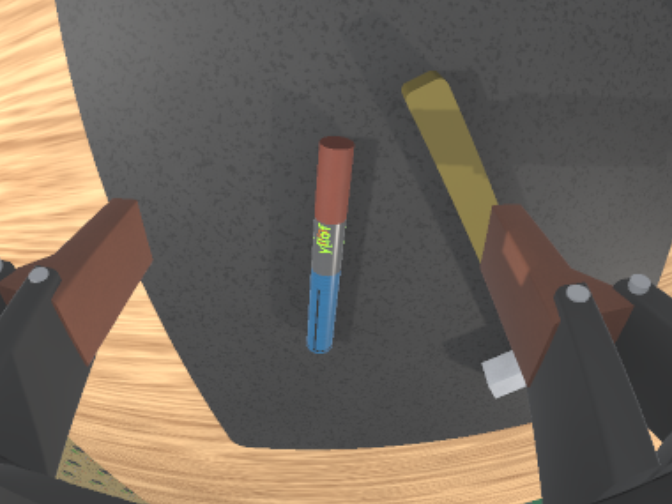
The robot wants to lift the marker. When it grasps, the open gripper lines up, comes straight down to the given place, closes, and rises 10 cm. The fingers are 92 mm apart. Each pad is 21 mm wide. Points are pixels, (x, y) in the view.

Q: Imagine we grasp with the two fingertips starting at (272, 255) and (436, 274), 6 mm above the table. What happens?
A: It's held firmly, and lifts cleanly.
